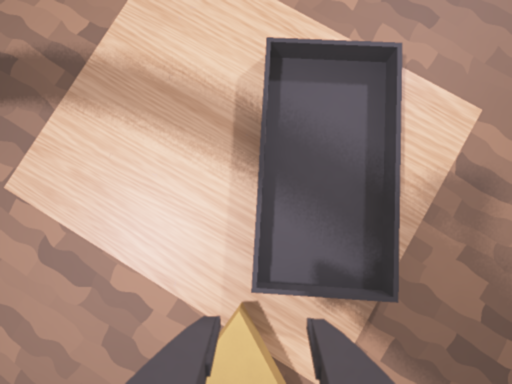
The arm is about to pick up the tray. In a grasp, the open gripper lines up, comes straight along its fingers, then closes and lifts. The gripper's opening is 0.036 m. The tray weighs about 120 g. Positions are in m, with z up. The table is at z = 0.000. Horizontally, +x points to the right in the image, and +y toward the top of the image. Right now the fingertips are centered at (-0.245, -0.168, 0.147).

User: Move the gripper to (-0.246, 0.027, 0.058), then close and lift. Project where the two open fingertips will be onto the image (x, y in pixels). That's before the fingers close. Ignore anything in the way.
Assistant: (238, 19) and (285, 19)

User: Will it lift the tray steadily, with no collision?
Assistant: No.

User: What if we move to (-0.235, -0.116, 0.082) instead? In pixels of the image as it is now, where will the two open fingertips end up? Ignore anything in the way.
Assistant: (250, 206) and (306, 207)

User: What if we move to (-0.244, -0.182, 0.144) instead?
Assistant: (222, 353) and (307, 355)

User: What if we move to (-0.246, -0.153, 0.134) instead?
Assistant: (221, 279) and (298, 281)

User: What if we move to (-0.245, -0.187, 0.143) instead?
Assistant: (221, 362) and (305, 364)

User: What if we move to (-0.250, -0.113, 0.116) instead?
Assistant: (219, 197) and (286, 198)

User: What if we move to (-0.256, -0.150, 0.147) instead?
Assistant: (196, 276) and (280, 277)

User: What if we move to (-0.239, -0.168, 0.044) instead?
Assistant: (247, 279) and (296, 280)
